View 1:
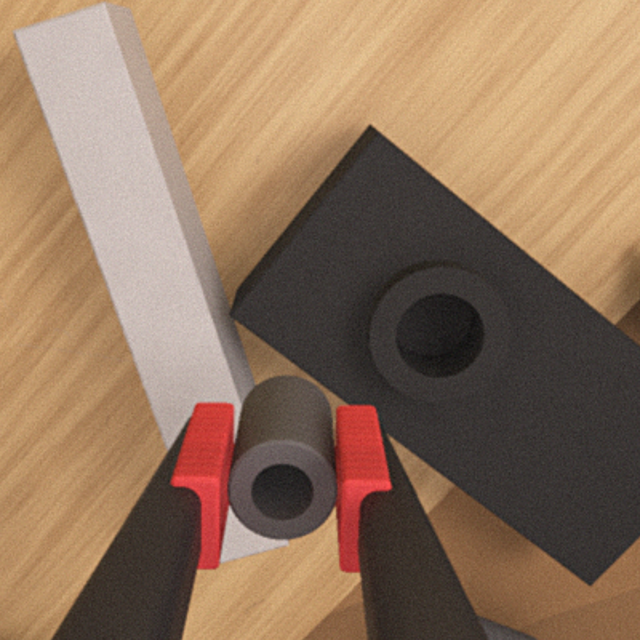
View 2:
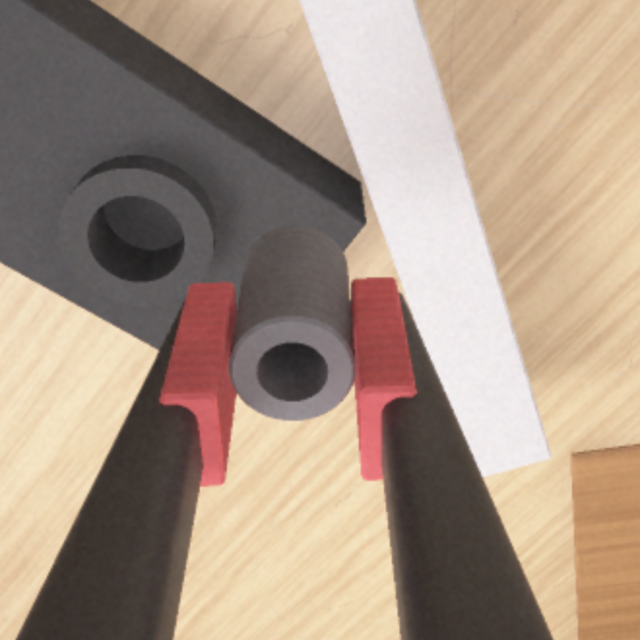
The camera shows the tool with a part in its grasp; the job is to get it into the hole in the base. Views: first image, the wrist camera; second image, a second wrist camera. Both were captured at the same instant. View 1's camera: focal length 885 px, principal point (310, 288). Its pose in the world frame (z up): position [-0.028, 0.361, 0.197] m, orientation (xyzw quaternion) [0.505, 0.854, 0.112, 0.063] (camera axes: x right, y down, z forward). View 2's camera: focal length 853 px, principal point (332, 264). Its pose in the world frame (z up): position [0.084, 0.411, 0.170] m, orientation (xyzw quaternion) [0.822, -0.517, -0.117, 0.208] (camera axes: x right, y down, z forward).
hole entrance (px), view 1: (440, 336)
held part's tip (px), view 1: (286, 418)
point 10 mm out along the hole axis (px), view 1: (447, 352)
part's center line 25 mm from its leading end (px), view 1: (282, 487)
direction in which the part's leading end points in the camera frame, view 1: [-0.01, -0.26, 0.97]
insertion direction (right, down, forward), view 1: [-0.01, -0.26, 0.97]
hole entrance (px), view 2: (136, 240)
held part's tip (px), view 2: (295, 272)
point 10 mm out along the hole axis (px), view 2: (125, 265)
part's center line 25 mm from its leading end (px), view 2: (292, 365)
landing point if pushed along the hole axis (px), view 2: (298, 201)
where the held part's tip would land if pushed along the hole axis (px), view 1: (289, 364)
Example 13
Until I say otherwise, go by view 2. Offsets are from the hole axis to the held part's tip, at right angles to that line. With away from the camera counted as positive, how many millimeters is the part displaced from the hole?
-15 mm
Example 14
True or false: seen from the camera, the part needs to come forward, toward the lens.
False
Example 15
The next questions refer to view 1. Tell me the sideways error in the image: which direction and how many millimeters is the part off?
Left, 31 mm
